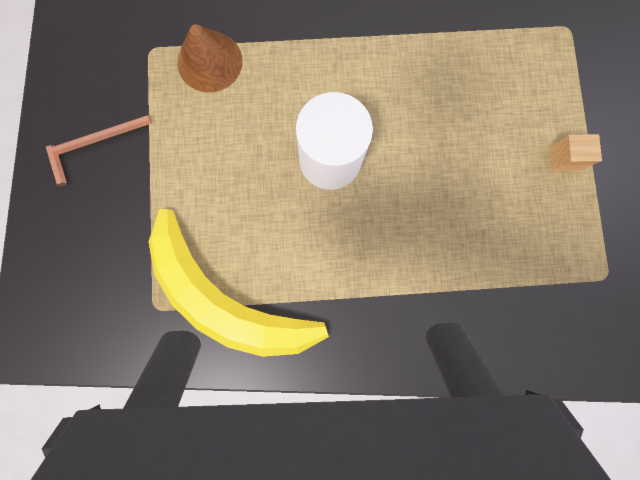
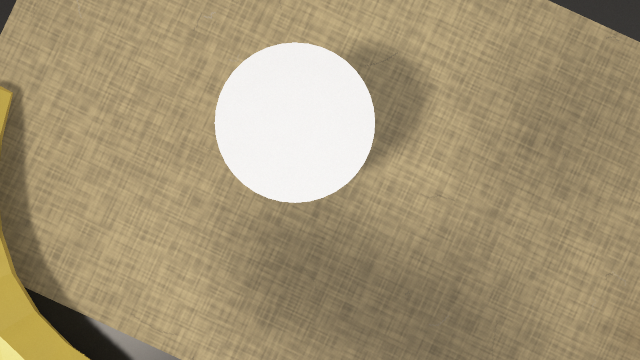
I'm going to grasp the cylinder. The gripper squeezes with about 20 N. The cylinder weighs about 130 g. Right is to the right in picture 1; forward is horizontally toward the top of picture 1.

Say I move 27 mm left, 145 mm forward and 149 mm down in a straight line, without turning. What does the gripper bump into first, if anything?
The cylinder
